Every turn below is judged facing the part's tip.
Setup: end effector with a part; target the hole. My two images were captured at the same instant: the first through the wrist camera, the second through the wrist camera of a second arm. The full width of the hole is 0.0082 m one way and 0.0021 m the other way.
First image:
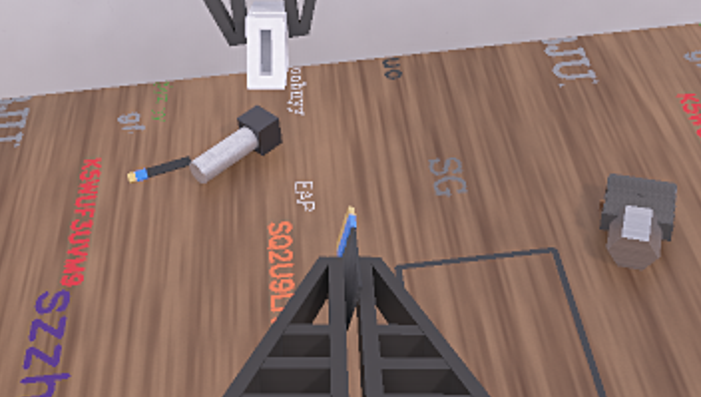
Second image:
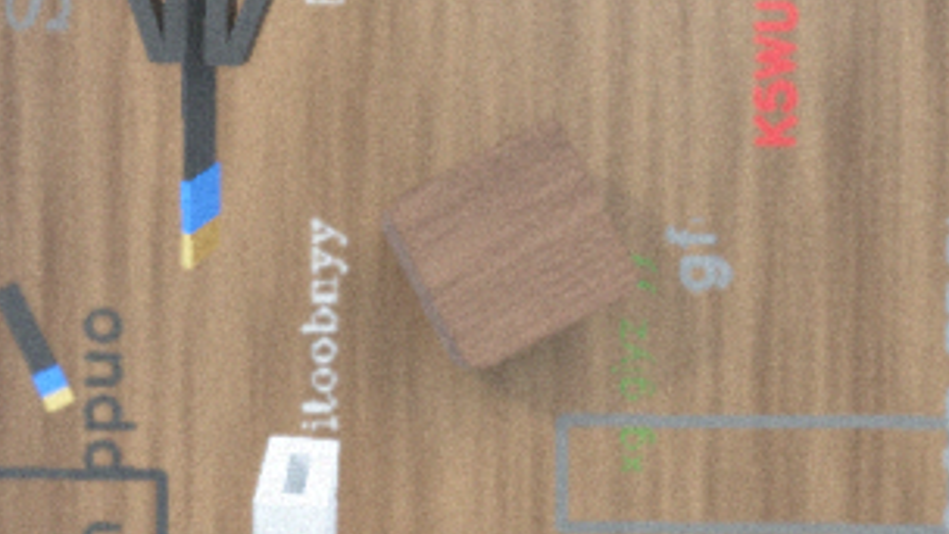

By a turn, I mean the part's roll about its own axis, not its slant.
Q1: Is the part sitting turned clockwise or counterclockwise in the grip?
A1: Counterclockwise
